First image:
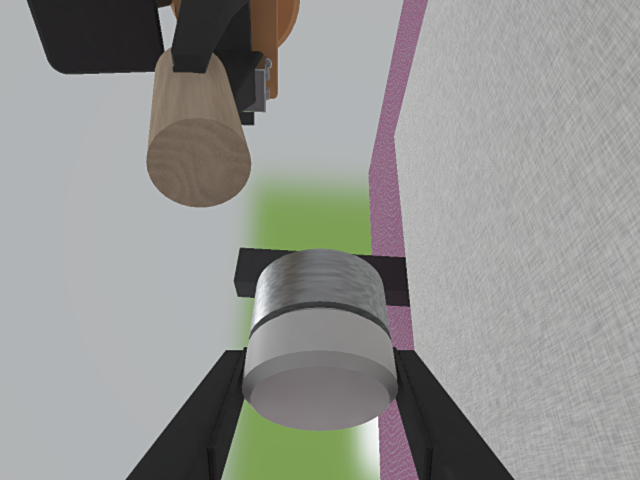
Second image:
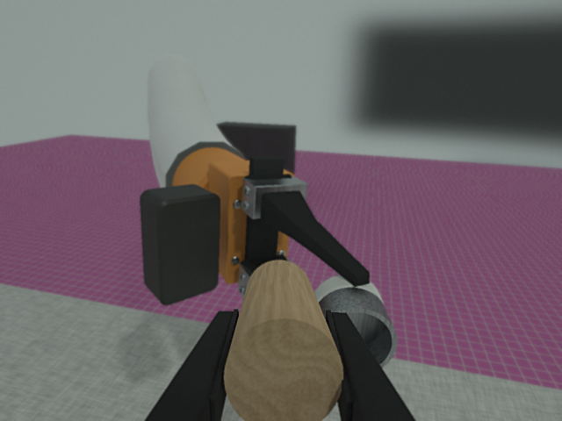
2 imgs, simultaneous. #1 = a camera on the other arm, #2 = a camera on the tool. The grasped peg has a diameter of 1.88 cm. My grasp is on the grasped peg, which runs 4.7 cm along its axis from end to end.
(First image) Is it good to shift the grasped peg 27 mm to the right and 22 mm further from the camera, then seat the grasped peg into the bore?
Not yet. Swing the grasped peg's rear end 14.6 deg to the right and 5.1 deg nearer to the camera, pivoting on its leading end. Then make that move, and slide it straight in.
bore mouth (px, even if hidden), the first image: [320, 293]
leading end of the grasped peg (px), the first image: [200, 166]
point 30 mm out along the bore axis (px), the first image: [320, 207]
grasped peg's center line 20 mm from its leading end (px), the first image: [196, 121]
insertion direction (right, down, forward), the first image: [0.00, 0.68, -0.73]
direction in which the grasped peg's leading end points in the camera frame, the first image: [0.27, 0.63, -0.73]
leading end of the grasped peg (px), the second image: [279, 292]
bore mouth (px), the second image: [355, 343]
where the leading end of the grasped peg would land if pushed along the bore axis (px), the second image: [280, 277]
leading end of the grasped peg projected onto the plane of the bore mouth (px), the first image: [189, 194]
